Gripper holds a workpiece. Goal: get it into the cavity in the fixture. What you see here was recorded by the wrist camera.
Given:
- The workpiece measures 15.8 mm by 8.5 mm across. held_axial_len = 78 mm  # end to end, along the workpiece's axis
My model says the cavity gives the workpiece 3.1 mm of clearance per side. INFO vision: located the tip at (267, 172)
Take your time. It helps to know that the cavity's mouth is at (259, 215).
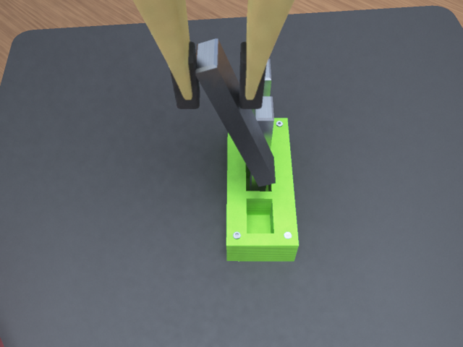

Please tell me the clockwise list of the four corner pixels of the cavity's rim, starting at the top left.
(246, 198), (272, 198), (274, 233), (246, 233)
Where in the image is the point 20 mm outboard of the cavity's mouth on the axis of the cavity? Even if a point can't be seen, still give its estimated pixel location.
(261, 196)
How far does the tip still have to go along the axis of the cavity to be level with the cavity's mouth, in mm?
36 mm
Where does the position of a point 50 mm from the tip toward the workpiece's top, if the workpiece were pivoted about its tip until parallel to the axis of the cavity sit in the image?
(275, 101)
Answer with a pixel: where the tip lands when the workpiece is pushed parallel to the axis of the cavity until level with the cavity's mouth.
(262, 209)
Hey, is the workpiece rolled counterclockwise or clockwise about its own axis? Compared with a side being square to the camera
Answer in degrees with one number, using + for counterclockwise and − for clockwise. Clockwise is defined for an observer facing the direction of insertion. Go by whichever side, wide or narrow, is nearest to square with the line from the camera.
-19
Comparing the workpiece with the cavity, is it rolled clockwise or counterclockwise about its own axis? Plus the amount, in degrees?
0 degrees
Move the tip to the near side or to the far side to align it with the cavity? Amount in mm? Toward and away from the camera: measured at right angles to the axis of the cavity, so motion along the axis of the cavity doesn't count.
near side, 4 mm
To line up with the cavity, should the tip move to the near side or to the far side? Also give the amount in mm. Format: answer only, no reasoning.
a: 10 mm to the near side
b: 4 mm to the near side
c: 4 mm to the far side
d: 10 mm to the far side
b
